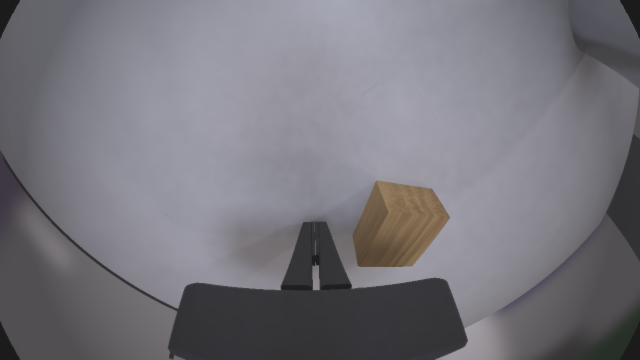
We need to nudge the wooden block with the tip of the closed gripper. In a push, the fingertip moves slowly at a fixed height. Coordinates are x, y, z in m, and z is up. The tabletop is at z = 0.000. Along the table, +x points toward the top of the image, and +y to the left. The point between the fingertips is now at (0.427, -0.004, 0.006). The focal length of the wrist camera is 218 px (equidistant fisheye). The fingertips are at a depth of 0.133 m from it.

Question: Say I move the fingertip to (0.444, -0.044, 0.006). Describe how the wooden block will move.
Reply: It slides, and turns clockwise by about 20° (seen from above).

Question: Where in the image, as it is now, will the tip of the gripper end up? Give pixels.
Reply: (381, 204)

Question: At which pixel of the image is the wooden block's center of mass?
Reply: (397, 228)

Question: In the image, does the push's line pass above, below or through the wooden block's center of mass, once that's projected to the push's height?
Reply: Above it

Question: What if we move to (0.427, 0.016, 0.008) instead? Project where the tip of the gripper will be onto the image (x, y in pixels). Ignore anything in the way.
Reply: (282, 230)
